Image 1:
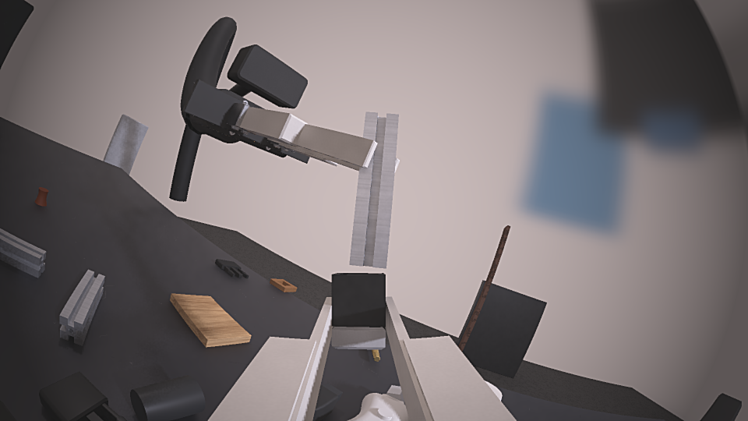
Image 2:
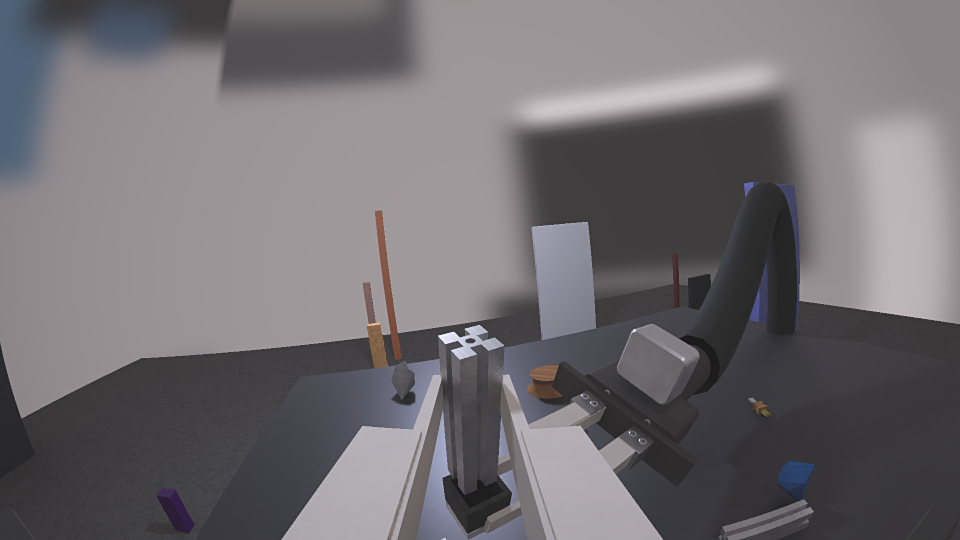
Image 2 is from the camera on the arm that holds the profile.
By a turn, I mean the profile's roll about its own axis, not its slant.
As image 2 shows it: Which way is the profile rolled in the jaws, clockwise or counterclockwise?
Counterclockwise
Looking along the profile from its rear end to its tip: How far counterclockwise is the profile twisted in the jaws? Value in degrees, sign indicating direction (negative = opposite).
28
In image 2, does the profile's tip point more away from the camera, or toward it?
Away
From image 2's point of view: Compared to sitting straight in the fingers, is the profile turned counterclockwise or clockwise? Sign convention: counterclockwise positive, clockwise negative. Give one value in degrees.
28
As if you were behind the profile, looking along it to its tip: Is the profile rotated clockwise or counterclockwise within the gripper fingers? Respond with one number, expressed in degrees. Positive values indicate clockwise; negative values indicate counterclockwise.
-28
